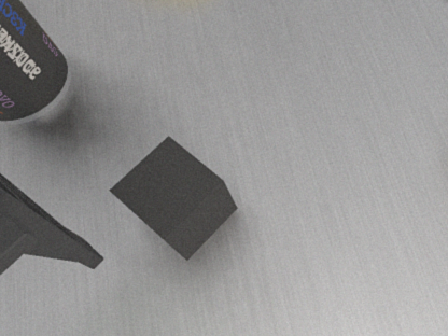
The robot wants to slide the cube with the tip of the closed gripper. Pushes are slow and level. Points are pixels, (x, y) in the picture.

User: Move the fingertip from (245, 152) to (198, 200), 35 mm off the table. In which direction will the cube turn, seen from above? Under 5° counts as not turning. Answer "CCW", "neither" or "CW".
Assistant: CW
